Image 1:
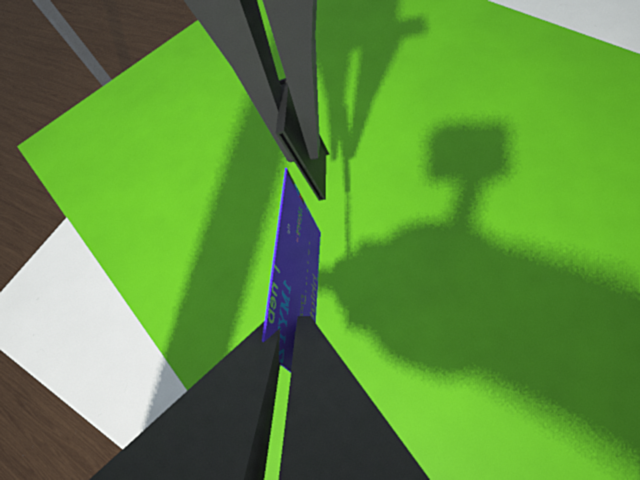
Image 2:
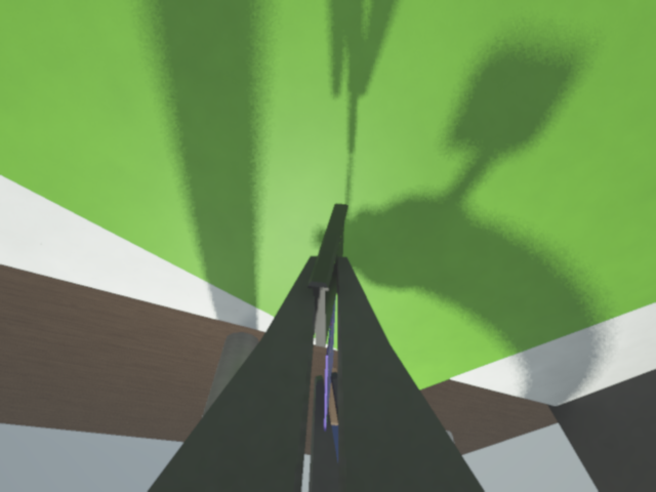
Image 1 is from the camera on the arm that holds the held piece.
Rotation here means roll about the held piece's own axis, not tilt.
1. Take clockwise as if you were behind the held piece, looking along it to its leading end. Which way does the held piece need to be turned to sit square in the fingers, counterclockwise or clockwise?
Clockwise
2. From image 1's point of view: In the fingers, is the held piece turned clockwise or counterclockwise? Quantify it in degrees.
18.7° counterclockwise
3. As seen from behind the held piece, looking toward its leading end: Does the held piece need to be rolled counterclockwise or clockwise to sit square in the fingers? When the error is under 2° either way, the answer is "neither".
Clockwise
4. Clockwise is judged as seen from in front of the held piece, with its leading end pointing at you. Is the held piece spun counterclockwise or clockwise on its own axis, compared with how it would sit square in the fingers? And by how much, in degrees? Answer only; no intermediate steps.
18.7° clockwise
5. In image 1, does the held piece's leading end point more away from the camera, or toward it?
Away
